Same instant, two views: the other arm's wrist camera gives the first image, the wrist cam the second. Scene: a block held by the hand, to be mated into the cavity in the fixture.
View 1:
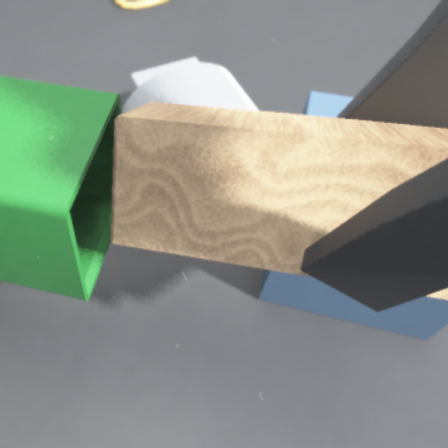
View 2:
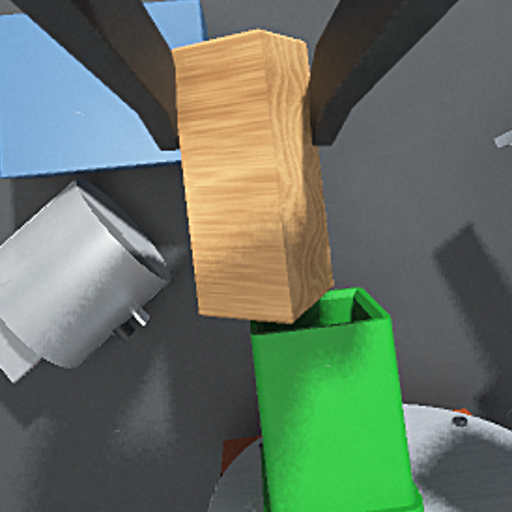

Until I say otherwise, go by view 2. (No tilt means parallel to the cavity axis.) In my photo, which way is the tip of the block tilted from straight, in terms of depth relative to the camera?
Away from the camera
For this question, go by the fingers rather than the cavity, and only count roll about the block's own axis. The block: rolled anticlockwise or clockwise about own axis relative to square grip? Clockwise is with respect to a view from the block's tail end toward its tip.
clockwise
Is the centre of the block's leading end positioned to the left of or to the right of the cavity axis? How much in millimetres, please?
left, 13 mm
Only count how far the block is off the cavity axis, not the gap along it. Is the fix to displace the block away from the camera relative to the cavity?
Yes
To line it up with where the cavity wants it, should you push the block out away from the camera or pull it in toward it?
Push out
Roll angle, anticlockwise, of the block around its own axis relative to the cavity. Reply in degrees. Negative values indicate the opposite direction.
-31
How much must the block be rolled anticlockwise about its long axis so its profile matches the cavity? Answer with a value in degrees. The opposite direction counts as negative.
31
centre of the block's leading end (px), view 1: (130, 169)
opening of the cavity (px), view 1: (102, 204)
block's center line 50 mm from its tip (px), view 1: (325, 193)
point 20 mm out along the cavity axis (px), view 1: (178, 219)
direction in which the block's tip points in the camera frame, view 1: [-0.95, -0.19, 0.24]
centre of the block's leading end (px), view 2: (269, 302)
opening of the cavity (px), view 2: (312, 308)
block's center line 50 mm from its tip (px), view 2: (251, 142)
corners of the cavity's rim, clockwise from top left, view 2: (260, 301), (352, 290), (375, 316), (264, 330)
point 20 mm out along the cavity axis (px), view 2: (304, 244)
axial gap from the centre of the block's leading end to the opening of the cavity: 4 mm
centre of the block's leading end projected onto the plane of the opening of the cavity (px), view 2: (270, 314)
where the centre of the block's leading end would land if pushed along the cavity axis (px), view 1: (116, 166)
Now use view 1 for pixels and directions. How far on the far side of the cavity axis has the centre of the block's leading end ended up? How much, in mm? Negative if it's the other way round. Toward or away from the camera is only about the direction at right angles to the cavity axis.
8
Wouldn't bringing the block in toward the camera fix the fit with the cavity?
Yes
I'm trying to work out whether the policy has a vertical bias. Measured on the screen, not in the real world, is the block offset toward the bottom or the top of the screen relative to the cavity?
Top
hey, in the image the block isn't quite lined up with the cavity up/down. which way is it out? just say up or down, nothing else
up
